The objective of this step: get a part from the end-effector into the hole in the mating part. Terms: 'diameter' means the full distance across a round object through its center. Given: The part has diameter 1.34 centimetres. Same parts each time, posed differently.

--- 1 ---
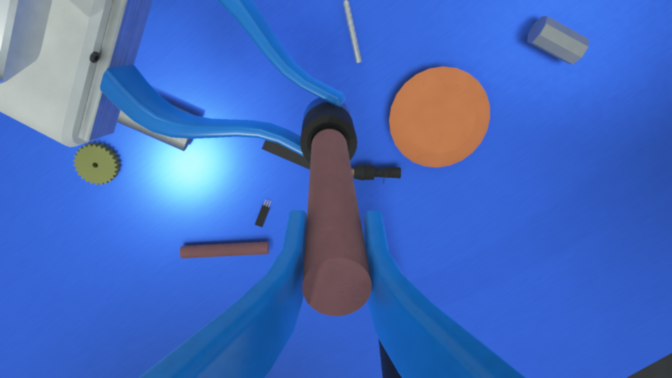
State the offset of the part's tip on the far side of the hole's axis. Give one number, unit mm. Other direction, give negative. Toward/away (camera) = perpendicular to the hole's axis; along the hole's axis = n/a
-2.4

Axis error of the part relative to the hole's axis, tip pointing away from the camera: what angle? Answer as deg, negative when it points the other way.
1
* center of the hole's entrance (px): [328, 143]

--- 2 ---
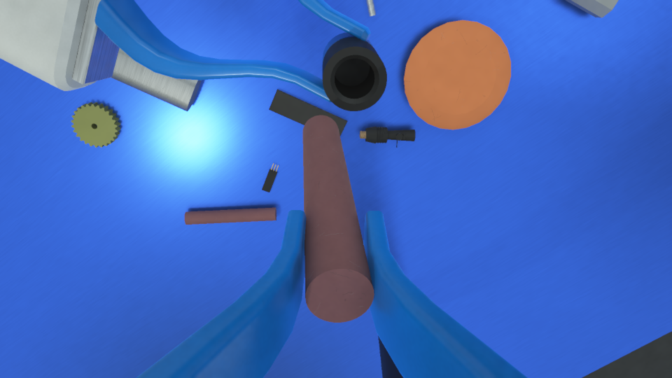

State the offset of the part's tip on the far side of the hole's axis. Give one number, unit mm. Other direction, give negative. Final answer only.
17.9

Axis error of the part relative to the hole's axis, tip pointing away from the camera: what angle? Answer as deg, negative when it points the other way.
-1

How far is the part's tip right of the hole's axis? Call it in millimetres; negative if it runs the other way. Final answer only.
-14.4
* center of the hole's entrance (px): [354, 79]

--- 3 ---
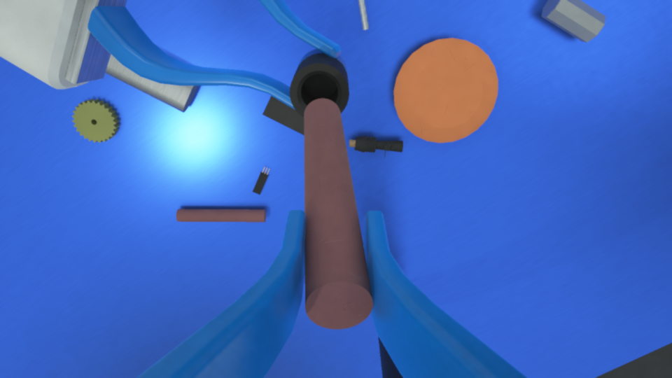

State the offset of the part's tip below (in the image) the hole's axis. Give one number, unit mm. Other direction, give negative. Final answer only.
5.0

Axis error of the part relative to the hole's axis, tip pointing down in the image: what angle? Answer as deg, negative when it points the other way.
-7

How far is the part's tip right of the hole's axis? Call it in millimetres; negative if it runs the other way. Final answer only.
1.5
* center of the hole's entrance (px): [319, 93]

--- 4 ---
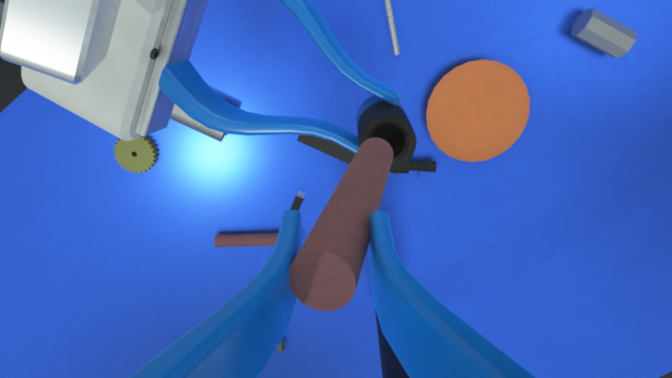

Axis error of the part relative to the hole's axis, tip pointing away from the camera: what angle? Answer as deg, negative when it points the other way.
7

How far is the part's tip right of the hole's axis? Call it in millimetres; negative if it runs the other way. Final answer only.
-5.5
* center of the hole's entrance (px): [387, 143]

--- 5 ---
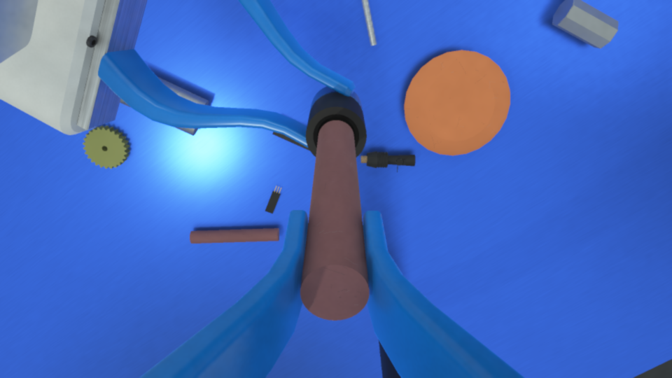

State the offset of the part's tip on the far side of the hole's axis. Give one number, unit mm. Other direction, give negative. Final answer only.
0.0

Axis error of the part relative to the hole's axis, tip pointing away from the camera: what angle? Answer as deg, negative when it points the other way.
0

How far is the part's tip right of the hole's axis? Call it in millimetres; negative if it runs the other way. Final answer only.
0.0
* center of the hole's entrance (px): [336, 136]
